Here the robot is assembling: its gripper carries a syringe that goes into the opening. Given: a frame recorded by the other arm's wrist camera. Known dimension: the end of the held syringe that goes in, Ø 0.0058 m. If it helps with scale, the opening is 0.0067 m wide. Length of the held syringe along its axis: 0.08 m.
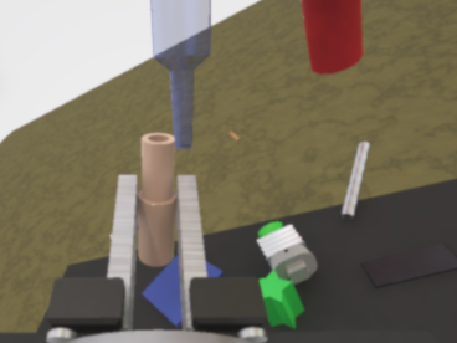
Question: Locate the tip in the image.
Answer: [183, 146]
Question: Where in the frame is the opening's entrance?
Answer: [158, 138]
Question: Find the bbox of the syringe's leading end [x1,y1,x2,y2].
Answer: [174, 144, 192, 149]
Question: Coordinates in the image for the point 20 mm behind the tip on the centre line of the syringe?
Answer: [181, 65]
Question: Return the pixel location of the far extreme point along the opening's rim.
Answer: [159, 134]
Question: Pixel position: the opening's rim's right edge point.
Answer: [169, 138]
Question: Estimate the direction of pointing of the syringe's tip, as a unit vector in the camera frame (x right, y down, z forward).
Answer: [0.05, 0.92, 0.40]
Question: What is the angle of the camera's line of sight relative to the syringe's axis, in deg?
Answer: 75
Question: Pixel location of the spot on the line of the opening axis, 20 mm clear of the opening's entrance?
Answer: [159, 69]
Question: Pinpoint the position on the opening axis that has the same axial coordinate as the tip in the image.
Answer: [158, 129]
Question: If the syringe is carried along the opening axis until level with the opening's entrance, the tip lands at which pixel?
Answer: [182, 156]
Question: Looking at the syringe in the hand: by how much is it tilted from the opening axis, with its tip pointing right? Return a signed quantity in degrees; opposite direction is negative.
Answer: +4
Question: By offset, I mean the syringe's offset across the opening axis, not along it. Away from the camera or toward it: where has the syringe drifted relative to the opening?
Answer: Toward it
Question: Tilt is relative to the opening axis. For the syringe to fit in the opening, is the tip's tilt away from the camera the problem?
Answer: No
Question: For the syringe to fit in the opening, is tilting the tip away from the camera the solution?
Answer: Yes
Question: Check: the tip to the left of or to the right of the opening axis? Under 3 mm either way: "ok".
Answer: Right
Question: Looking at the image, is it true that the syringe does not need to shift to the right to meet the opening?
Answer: Yes
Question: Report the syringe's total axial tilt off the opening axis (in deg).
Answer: 7
